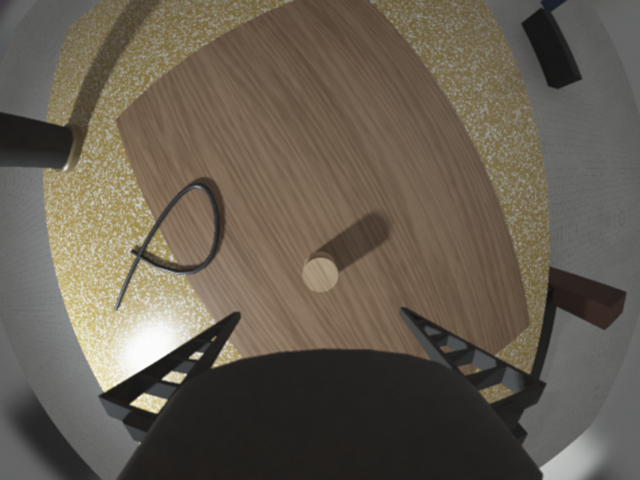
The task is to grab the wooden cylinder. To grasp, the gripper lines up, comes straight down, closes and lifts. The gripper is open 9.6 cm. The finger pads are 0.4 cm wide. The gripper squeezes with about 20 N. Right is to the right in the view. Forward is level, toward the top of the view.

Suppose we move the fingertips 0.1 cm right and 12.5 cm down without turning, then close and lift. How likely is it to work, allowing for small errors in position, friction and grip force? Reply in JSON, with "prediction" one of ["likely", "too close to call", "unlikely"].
{"prediction": "likely"}

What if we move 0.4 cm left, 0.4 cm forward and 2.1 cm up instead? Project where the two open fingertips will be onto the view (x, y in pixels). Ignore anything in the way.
[223, 323] and [405, 320]

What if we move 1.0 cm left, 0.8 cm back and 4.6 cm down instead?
[245, 299] and [367, 297]

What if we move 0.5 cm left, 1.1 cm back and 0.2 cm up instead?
[233, 331] and [390, 329]

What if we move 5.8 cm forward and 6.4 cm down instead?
[259, 213] and [378, 211]

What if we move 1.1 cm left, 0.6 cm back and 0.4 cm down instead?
[226, 319] and [378, 317]

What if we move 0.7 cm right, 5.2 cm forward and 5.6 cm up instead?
[202, 242] and [473, 236]

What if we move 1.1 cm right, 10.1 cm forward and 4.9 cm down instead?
[269, 158] and [396, 157]

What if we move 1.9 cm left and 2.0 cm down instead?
[223, 301] and [363, 300]
